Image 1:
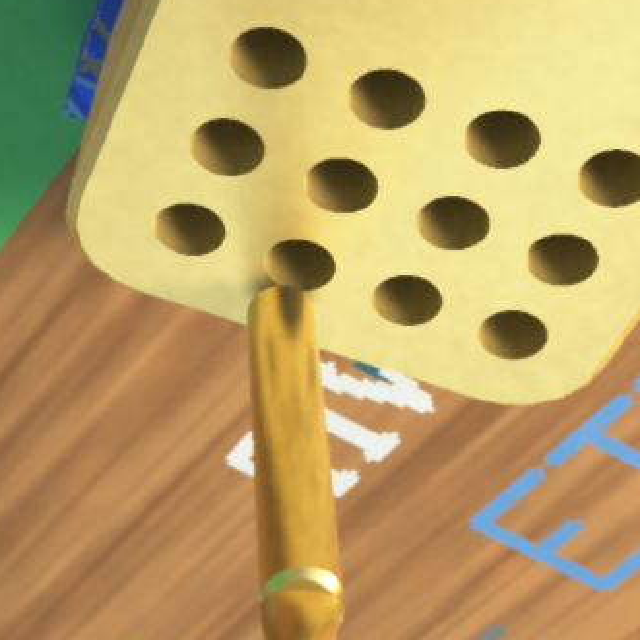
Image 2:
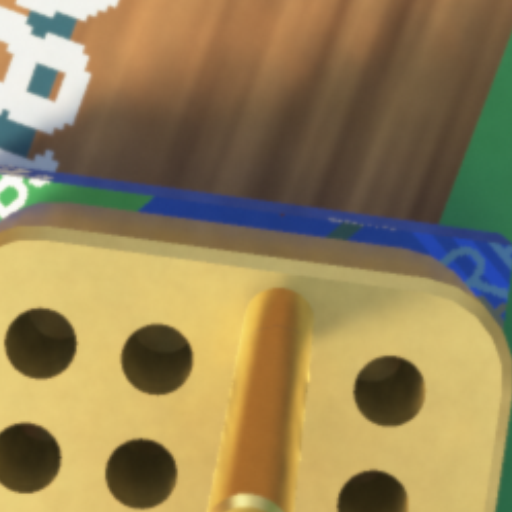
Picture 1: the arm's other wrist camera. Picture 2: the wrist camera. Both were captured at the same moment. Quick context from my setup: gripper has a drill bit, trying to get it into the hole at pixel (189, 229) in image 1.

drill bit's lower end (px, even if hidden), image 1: (280, 310)
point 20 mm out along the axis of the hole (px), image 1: (151, 428)
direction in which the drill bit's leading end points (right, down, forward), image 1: [-0.05, -0.49, 0.87]
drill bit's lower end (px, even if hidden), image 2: (279, 317)
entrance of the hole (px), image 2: (389, 391)
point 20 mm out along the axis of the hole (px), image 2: (413, 447)
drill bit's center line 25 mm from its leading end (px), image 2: (257, 468)
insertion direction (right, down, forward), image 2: [0.00, -0.06, 1.00]
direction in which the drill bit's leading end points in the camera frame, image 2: [0.08, -0.30, 0.95]
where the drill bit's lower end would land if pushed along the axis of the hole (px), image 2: (279, 316)
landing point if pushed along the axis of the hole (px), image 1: (281, 304)

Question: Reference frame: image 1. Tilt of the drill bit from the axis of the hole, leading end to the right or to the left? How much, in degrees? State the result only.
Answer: left, 6 degrees

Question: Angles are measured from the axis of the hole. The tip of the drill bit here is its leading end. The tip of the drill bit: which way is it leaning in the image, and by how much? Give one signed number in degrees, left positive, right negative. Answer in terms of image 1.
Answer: 6°

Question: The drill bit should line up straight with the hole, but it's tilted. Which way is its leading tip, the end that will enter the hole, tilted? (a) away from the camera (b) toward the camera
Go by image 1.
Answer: a

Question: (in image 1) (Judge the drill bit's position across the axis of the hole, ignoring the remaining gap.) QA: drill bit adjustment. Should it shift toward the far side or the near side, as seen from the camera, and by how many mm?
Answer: Near side, 6.4 mm

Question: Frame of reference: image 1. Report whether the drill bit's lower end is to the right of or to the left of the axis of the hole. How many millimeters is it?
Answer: right, 7.9 mm
